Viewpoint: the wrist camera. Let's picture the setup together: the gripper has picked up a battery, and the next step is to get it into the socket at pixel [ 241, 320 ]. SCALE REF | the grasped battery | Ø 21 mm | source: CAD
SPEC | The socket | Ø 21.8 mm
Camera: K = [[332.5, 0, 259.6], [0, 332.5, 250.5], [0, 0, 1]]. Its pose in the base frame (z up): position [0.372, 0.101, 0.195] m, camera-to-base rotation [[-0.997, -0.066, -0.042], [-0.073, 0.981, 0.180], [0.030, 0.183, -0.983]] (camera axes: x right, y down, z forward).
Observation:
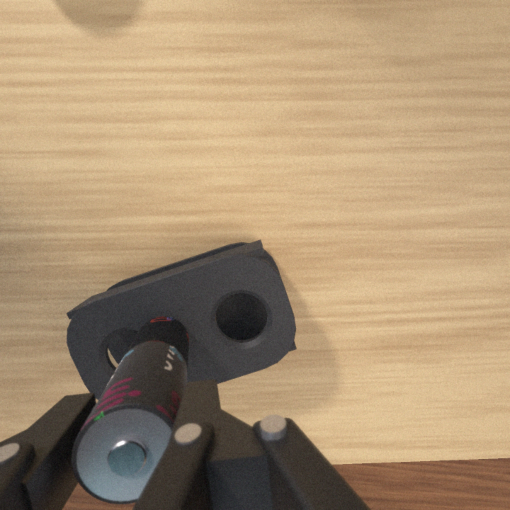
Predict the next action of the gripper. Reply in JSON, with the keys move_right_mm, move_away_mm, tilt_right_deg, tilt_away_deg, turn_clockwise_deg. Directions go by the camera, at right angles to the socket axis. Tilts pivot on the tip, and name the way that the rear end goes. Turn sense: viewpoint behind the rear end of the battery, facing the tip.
{"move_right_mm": 27.5, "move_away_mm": -18.1, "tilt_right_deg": -6, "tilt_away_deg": 10, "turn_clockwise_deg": 0}

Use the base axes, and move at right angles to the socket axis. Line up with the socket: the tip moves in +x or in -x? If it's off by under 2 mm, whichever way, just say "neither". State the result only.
-x

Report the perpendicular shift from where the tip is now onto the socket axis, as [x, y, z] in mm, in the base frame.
[-31.2, -10.3, 0.0]

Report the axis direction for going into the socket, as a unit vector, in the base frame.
[0.00, 0.00, -1.00]

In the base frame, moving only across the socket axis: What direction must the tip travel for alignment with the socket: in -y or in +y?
-y

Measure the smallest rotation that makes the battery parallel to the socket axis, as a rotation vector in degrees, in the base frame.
[-8, 9, 0]
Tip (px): [162, 341]
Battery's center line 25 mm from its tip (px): [155, 366]
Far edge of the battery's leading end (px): [155, 366]
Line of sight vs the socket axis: 22.3 degrees
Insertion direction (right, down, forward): [-0.03, -0.18, 0.98]
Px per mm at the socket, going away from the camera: 2.3
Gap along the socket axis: 0.20 cm
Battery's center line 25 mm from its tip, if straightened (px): [143, 375]
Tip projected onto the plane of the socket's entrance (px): [164, 339]
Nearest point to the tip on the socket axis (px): [241, 322]
